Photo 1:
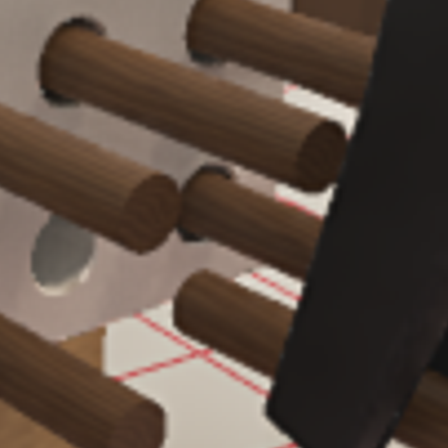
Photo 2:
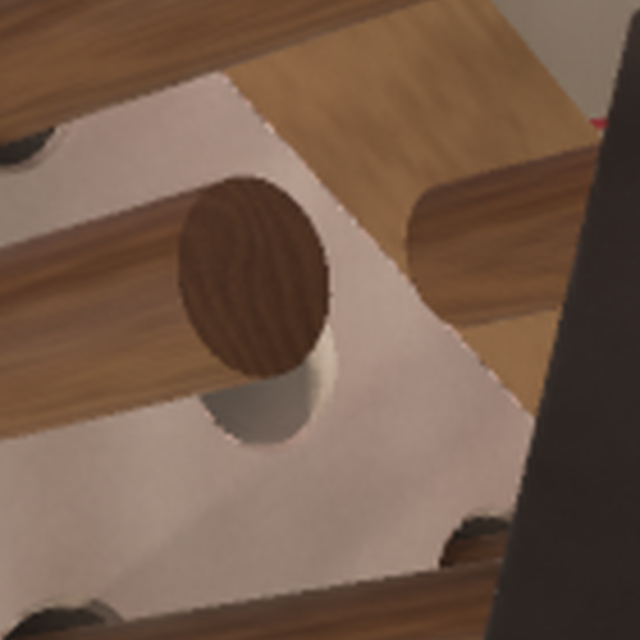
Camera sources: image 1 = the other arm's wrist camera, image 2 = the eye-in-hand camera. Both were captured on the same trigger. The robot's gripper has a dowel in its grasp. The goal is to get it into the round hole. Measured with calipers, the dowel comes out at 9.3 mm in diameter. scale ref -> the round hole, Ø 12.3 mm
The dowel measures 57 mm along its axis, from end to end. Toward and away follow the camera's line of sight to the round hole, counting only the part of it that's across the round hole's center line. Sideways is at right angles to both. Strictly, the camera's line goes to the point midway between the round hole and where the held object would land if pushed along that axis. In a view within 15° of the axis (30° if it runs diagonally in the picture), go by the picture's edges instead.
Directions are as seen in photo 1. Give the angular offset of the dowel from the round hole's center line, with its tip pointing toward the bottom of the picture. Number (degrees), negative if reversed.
0.9

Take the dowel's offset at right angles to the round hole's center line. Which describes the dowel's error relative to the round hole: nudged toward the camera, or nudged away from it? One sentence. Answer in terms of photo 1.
It's nudged away from the camera.

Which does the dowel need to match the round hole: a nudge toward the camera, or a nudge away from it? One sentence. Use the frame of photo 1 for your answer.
It needs a nudge toward the camera.

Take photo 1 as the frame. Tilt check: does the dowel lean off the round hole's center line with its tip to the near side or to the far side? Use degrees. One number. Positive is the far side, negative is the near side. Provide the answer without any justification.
1.1

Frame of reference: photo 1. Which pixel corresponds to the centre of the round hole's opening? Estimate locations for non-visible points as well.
[66, 250]

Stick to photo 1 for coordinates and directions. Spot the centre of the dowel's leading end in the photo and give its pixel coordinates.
[197, 303]

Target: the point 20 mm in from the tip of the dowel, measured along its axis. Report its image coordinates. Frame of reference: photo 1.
[320, 361]

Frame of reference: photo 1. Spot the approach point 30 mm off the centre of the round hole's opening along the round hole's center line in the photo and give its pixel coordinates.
[232, 334]

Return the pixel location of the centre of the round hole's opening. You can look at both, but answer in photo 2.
[264, 354]

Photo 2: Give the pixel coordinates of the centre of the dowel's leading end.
[457, 254]

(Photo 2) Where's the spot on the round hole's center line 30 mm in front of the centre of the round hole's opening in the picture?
[600, 273]

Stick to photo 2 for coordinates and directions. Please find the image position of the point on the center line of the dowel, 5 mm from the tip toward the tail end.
[516, 240]

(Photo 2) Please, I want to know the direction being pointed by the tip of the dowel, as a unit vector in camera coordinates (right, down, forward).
[-0.80, 0.25, 0.54]

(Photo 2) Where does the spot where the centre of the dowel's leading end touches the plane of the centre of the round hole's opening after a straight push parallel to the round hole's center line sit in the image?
[233, 312]

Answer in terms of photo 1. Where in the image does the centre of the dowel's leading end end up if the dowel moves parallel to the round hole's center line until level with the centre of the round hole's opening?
[86, 247]

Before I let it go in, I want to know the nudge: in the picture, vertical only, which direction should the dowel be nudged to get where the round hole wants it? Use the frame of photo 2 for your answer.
Down

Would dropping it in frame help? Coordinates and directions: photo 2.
Yes
